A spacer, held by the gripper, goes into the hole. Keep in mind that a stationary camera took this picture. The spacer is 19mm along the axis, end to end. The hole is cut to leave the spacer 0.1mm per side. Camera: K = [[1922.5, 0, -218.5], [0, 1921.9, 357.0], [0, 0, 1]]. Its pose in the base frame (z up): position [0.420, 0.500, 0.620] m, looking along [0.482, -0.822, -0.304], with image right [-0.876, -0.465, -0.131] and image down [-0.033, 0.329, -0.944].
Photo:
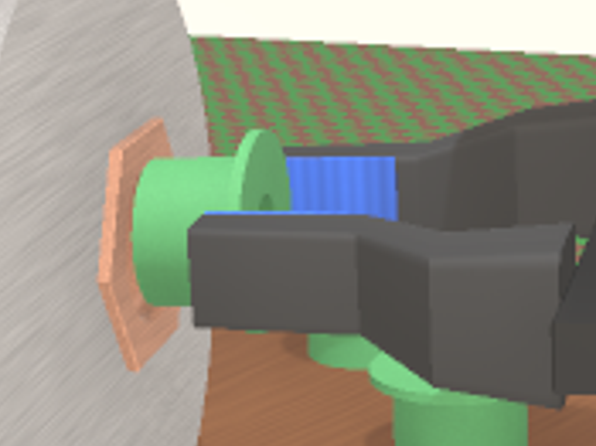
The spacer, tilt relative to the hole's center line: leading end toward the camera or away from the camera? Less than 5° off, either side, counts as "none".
none
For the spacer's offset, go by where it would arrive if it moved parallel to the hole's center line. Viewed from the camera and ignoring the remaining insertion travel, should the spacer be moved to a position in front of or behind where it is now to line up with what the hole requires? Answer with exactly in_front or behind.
behind
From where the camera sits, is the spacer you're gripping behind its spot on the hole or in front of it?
In front
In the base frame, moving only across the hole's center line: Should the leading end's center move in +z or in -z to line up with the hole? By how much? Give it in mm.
-z, 3.1 mm
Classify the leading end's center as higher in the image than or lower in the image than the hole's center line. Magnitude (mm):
Higher, 2.0 mm
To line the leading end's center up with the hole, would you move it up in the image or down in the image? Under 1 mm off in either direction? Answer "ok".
Down
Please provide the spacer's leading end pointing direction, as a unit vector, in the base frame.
[1.00, 0.00, 0.00]
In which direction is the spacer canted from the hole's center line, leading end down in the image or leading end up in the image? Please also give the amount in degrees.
0°
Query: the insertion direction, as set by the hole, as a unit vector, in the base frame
[1.00, 0.00, 0.00]
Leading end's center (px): (155, 232)
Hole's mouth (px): (151, 243)
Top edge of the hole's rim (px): (152, 170)
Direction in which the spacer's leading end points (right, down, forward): [-0.88, -0.03, 0.48]
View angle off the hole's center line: 72°
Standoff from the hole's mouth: 2.1 mm
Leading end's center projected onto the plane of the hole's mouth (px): (143, 232)
